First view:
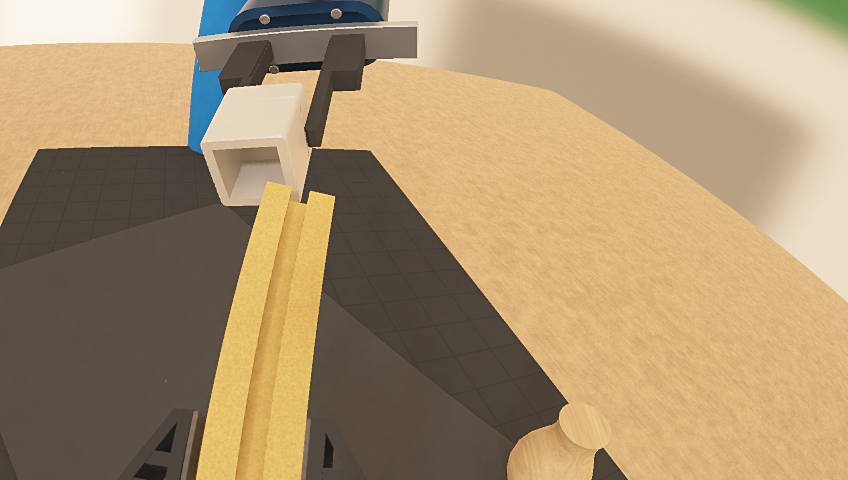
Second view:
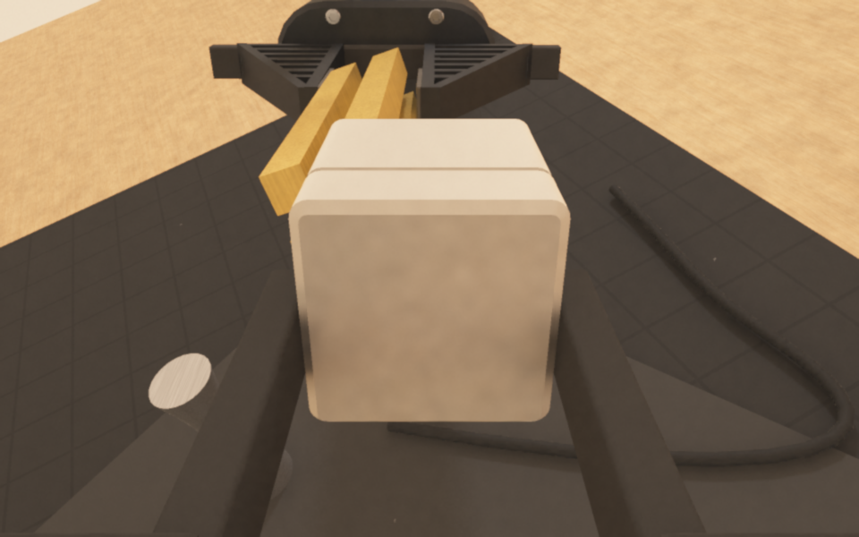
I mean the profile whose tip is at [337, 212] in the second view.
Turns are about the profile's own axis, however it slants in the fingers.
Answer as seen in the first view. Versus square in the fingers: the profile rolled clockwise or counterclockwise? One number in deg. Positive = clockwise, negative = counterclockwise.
+18.7

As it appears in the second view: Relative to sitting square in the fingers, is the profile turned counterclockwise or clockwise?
Counterclockwise

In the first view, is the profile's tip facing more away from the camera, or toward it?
Away
